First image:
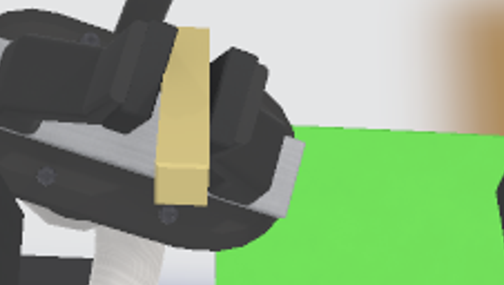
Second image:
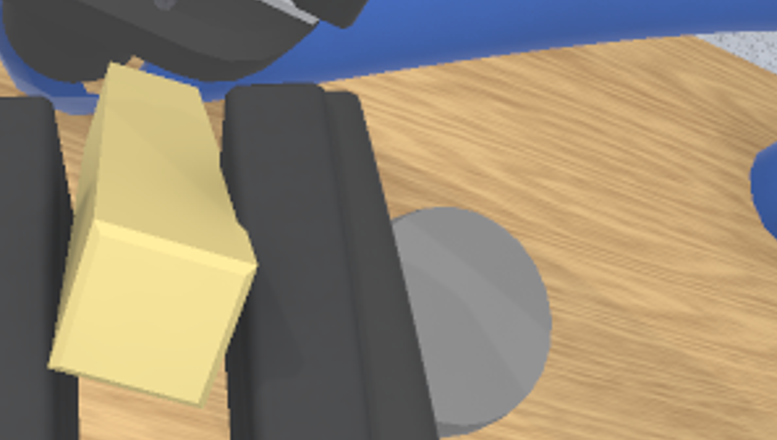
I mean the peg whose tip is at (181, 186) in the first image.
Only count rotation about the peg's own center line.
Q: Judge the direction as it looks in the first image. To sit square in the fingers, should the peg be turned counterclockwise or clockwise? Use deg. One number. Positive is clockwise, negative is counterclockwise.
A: 19.7
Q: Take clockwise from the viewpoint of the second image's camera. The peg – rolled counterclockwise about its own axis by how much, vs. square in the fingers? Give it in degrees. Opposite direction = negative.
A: -19.7
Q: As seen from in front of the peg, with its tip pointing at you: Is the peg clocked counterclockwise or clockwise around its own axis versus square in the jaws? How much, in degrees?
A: counterclockwise, 19.7°
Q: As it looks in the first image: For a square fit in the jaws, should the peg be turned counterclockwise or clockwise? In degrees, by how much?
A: clockwise, 19.7°
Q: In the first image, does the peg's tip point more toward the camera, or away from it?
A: toward
